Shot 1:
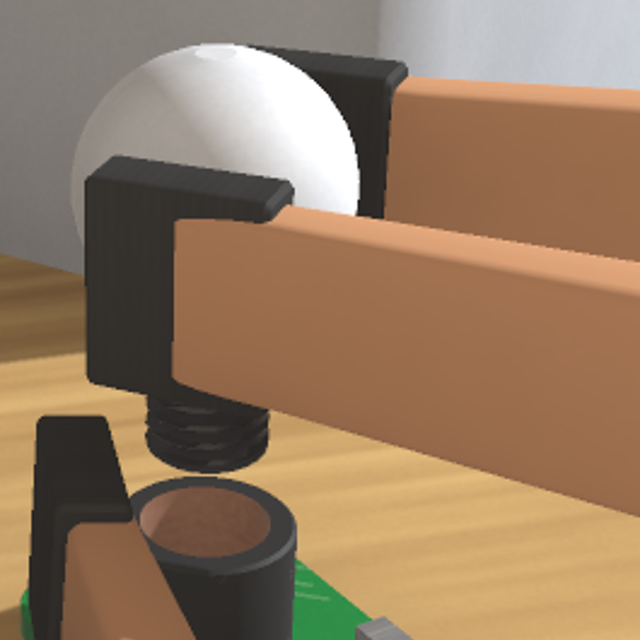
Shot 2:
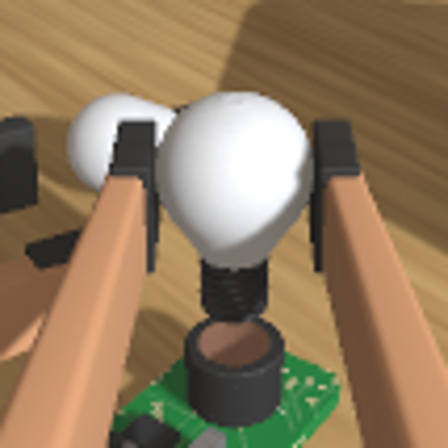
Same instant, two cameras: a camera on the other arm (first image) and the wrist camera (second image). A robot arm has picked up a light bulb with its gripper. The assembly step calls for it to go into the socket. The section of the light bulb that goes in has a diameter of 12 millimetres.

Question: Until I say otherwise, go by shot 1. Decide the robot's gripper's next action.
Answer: It's lined up and straight, so slide it straight in.
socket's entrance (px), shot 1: (204, 521)
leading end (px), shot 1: (206, 444)
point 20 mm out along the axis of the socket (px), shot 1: (209, 341)
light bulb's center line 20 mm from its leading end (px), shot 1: (211, 256)
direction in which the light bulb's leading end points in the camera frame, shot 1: [0.07, 0.89, 0.46]
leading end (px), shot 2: (234, 304)
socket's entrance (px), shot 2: (234, 342)
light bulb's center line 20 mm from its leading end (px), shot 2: (234, 207)
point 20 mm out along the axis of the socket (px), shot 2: (234, 251)
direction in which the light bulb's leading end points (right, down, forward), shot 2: [0.00, 0.90, 0.43]
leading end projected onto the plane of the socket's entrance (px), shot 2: (234, 342)
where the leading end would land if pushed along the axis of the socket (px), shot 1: (204, 520)
